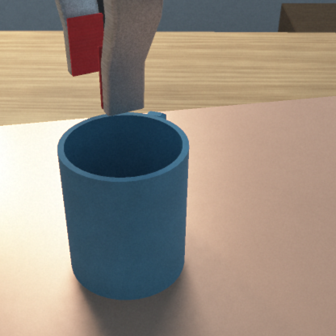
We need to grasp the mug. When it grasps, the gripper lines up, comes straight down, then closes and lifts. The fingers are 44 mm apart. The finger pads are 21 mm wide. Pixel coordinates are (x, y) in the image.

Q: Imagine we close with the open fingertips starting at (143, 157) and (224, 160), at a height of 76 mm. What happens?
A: It's held firmly, and lifts cleanly.
